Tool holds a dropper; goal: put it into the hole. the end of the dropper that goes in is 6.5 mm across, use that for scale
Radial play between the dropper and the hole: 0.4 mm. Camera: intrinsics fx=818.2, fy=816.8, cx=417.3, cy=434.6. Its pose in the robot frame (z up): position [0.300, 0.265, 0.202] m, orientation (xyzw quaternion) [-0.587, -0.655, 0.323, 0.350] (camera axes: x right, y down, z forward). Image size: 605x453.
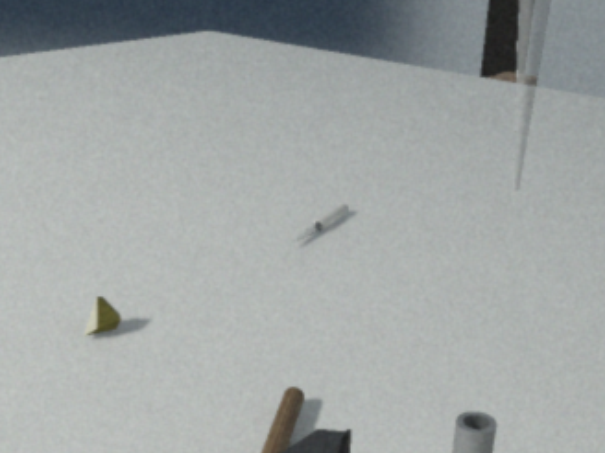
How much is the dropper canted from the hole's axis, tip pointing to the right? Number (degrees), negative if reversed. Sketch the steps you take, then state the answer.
Tip at [515, 190]
30 mm back along its center line: [530, 42]
If it were straight, that would be at [537, 42]
The difference has a component of 6.5 px to the left
At about 4.96 px/mm, that's 6.5 / 4.96 = 1.3 mm
Its tail end leans asin(1.3 / 30) = 2° that way, so its tip points to the right
So: 2

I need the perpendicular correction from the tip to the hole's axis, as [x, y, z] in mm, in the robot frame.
[1.5, -1.6, 0.0]

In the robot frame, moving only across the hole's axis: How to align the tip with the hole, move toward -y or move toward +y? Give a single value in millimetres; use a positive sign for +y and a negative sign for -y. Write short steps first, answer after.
Move to the right ≈ -1.4 mm, along [0.07, 1.00, 0.00]
Move further from the camera ≈ -1.6 mm, along [-1.00, 0.07, 0.00]
y: -1.4 × 1.0 + -1.6 × 0.07 = -1.5 mm
So: -1.5

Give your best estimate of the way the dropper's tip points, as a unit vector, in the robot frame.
[-0.03, 0.05, -1.00]

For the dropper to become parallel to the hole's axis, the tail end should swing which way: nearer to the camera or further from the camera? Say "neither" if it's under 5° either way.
neither

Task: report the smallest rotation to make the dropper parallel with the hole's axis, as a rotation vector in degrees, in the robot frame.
[-3, -2, 0]

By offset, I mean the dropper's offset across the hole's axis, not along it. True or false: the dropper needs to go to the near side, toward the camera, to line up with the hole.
True
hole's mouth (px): [476, 422]
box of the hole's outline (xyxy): [462, 414, 490, 429]

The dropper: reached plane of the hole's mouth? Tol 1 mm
no
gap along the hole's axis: 60.8 mm
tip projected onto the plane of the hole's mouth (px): [482, 419]
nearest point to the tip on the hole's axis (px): [509, 191]
